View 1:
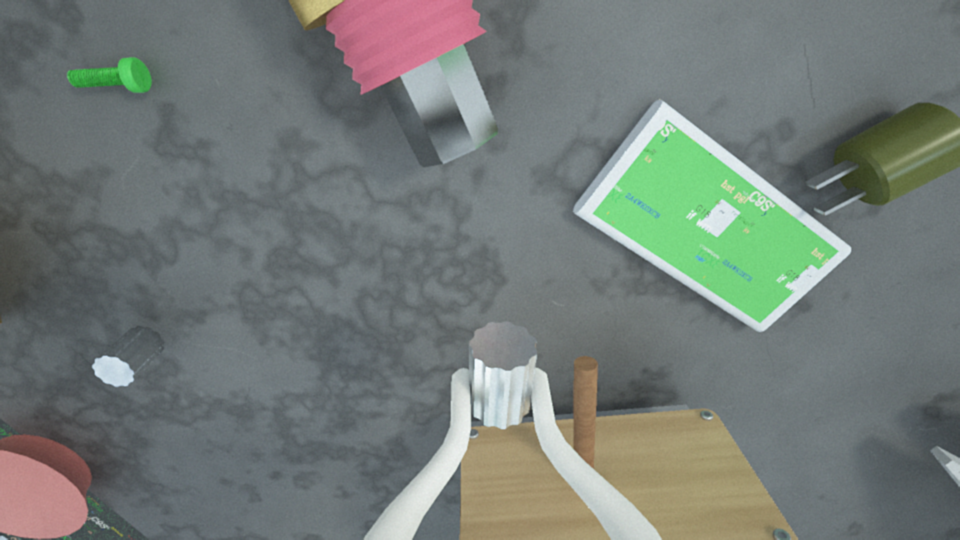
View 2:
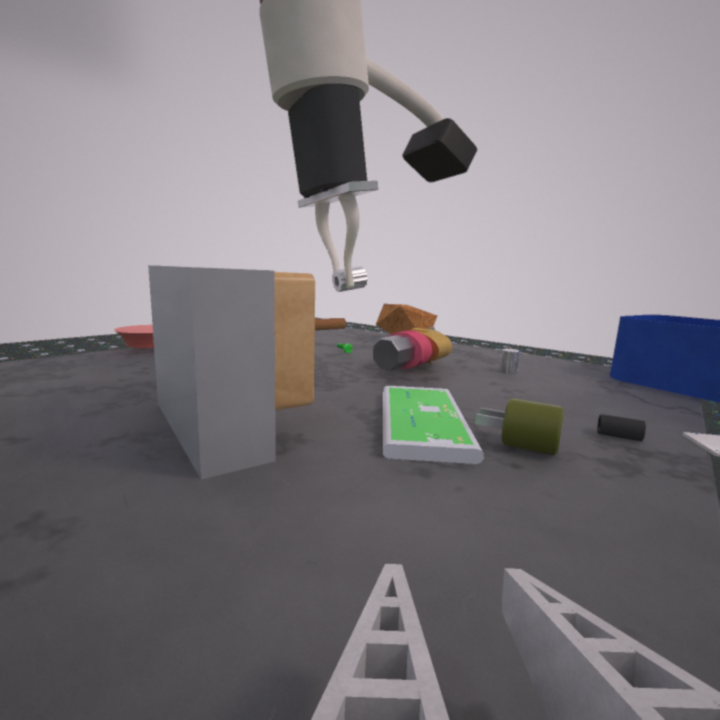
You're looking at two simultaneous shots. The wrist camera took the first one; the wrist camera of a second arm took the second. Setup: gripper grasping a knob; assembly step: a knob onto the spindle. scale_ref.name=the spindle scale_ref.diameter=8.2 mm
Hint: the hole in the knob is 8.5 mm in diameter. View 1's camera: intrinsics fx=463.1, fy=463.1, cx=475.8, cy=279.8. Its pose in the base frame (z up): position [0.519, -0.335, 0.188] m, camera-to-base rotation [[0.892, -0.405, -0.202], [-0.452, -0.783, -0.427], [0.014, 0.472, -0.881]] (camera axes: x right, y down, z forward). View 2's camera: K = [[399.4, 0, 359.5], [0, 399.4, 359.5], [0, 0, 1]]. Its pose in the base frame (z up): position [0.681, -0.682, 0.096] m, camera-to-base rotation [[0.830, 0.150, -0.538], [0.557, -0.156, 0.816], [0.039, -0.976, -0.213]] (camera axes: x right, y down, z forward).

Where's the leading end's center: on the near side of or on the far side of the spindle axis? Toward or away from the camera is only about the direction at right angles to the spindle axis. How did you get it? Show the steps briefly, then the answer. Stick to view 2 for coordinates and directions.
View 2: leading end at (336, 281), spindle at (343, 323)
View 1: leading end at (499, 402), spindle at (585, 363)
Let g be the gap along the axis, d the offset away from view 2's camera, and s the offset downward in view 2
s ≈ -31.8 mm
In view 2 it looks -3.6 mm out along the axis: 0.85 g - 0.53 d - 0.03 s = -3.6
In view 1 it looks -23.8 mm across the axis (right is positive): -0.99 d - 0.15 s = -23.8
Solving: g = 12.6 mm, d = 28.9 mm
Final answer: far side

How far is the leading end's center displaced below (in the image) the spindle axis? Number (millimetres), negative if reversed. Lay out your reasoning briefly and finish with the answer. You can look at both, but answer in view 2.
Leading end at (336, 281), spindle at (343, 323)
Gap along the axis ≈ 12.5 mm
Pushed straight on, it lands at (322, 281)
Its miss has a component of 42.4 px toward the top of the picture
Scale that way ≈ 1.33 px/mm
Offset = 42.4 / 1.33 = 31.9 mm
Final answer: -31.9

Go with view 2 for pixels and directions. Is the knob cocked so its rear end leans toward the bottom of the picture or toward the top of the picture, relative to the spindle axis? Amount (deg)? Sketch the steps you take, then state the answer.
Leading end at (336, 281)
20 mm back along its center line: (358, 277)
If it were straight, that would be at (357, 281)
The difference has a component of 4.1 px toward the top of the picture
At about 1.24 px/mm, that's 4.1 / 1.24 = 3.3 mm
Its rear end leans asin(3.3 / 20) = 9° that way, so its leading end points toward the bottom of the picture
Final answer: up, 9°

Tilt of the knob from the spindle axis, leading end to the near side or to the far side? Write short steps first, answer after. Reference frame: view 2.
Leading end at (336, 281)
20 mm back along its center line: (358, 277)
If it were straight, that would be at (357, 281)
The difference has a component of 1.6 px to the near side
At about 0.69 px/mm, that's 1.6 / 0.69 = 2.3 mm
Its rear end leans asin(2.3 / 20) = 7° that way, so its leading end points to the far side
Final answer: far side
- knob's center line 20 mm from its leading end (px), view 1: (502, 354)
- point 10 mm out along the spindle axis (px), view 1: (586, 340)
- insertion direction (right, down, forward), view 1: [0.09, 0.88, 0.47]
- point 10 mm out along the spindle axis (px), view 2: (354, 322)
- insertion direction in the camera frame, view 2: [-0.82, 0.09, -0.56]
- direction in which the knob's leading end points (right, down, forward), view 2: [-0.87, 0.24, -0.43]
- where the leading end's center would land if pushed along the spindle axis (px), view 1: (502, 434)

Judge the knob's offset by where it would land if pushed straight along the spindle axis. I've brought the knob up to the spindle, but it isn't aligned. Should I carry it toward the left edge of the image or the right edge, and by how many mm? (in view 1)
The right edge, 27.3 mm

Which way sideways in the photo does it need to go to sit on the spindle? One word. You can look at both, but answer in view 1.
right

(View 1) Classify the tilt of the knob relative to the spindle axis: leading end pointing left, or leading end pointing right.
left

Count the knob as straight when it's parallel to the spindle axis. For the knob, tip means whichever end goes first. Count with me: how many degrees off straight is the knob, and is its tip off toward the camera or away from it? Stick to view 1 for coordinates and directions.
9 degrees, away from the camera.

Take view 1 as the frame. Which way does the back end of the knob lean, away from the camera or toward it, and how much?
Toward the camera, 9 degrees.
